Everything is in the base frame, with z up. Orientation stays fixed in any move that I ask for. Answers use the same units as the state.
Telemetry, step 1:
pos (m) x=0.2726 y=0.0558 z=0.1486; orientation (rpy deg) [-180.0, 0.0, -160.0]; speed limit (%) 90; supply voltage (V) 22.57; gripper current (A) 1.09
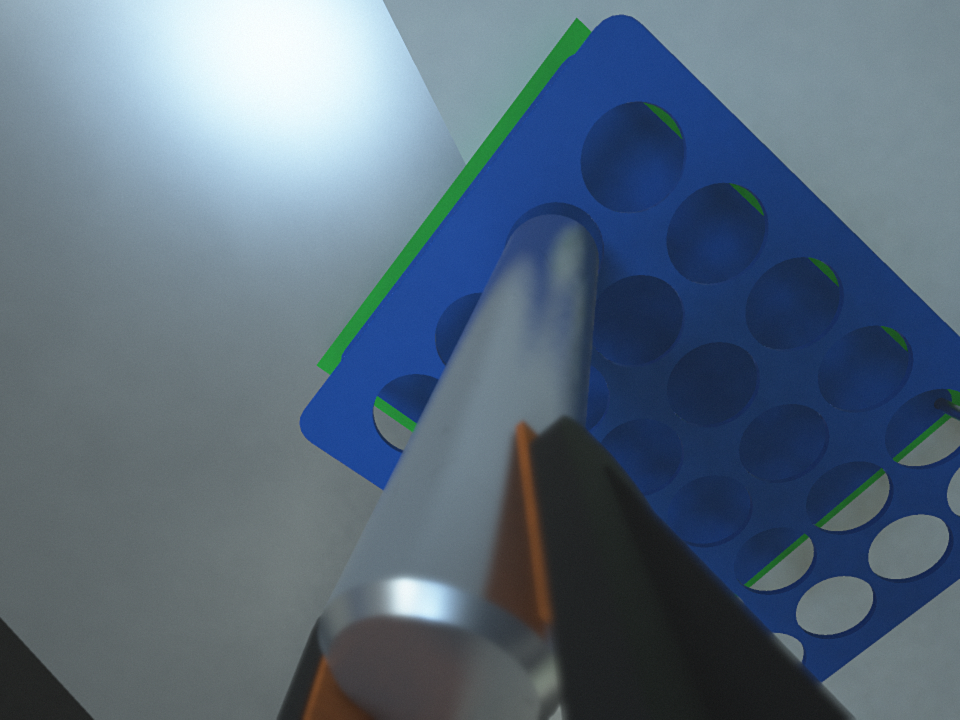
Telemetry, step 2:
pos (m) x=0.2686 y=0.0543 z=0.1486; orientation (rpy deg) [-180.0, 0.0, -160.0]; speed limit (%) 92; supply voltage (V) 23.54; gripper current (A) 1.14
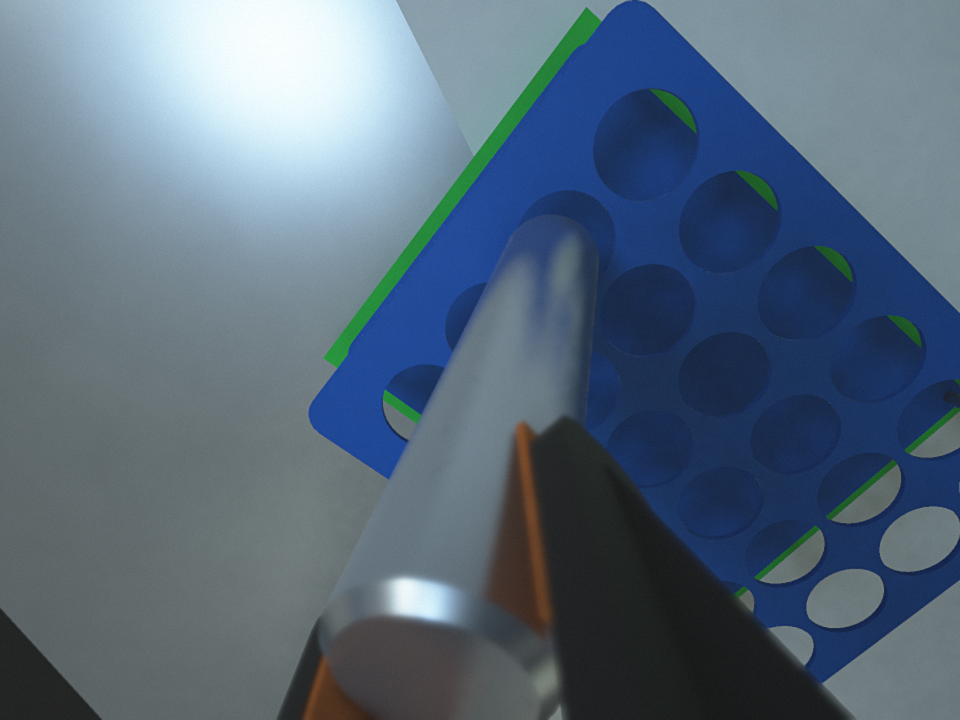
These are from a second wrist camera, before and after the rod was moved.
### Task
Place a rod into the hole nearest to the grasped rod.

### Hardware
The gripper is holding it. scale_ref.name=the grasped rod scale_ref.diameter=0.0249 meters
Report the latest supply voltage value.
23.54 V
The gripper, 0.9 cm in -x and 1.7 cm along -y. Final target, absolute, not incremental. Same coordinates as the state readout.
x=0.2596 y=0.0373 z=0.1486
